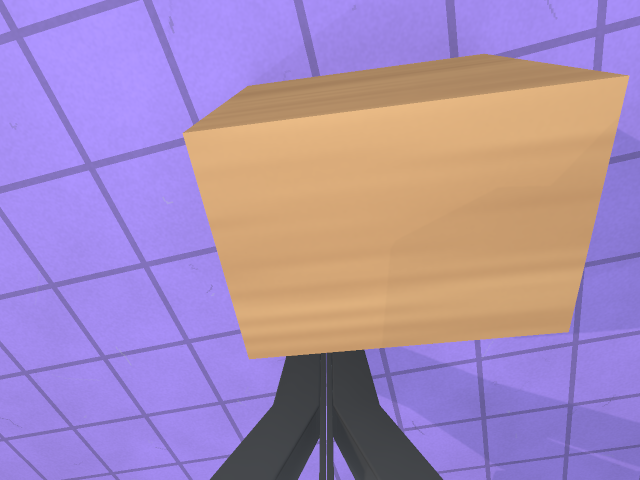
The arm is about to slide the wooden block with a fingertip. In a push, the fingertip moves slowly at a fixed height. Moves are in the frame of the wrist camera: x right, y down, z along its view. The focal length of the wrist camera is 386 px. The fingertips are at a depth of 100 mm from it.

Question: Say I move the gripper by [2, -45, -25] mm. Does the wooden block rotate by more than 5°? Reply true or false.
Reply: true

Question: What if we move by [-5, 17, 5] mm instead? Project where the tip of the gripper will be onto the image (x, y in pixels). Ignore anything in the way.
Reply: [308, 418]
